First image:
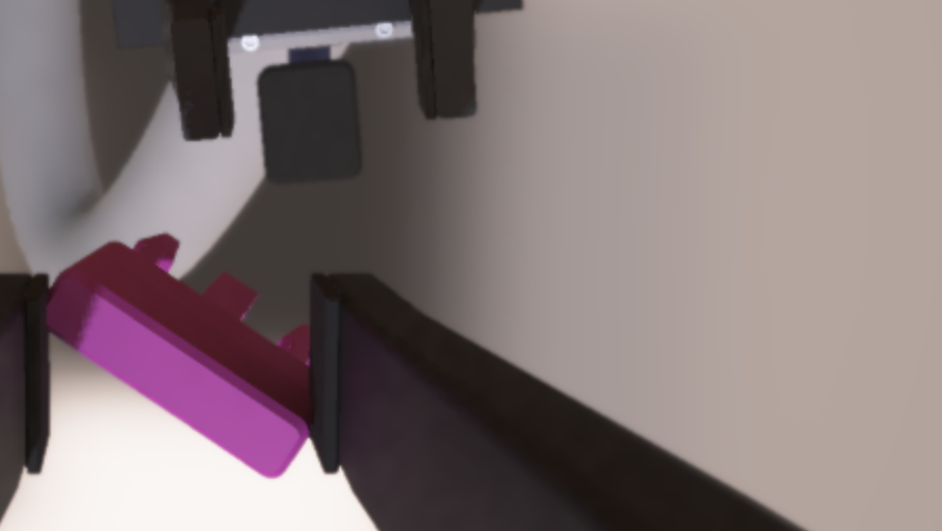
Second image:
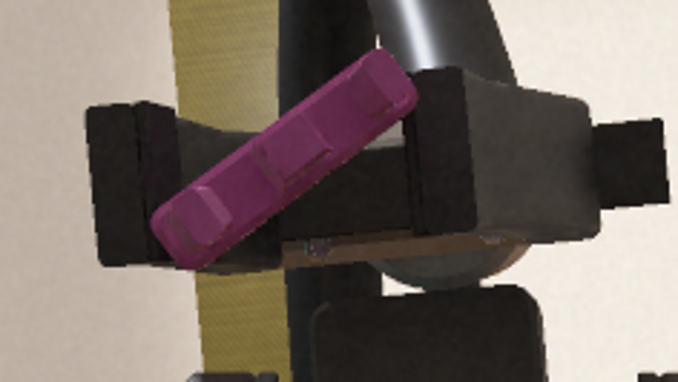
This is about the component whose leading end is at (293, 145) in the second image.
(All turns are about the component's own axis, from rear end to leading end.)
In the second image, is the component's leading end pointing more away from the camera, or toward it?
toward
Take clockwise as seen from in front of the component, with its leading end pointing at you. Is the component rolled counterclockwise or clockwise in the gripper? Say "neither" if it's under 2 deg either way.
counterclockwise
